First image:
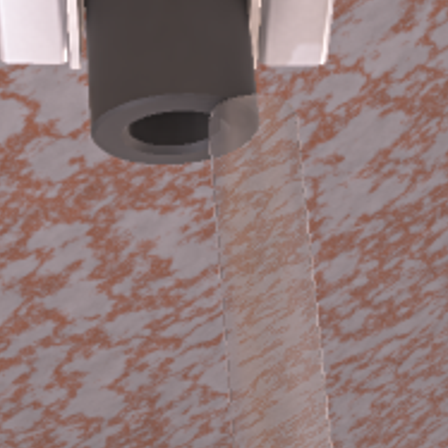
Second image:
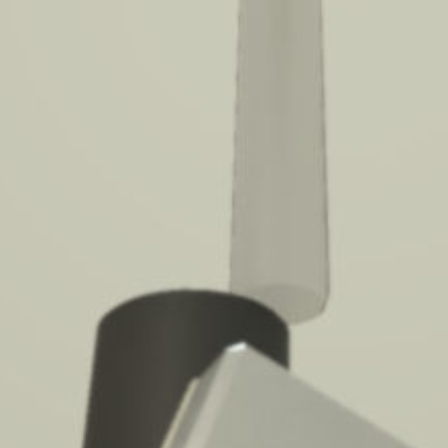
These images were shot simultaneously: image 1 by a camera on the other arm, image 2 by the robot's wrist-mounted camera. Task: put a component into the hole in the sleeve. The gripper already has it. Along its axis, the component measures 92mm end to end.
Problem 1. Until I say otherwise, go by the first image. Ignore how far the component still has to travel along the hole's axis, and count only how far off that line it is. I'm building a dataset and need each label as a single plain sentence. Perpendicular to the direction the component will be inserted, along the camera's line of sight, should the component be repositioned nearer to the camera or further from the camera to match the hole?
It should be repositioned further from the camera.

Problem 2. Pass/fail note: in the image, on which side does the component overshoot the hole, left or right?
Right

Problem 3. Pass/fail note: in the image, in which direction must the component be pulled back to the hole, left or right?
Left

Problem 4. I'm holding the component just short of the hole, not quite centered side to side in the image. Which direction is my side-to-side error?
Rightward.
